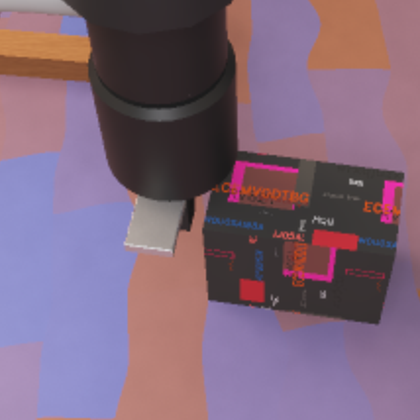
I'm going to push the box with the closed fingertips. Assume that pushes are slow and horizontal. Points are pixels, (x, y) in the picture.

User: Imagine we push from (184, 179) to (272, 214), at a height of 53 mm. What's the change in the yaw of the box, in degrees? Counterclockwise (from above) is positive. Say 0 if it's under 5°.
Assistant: 0
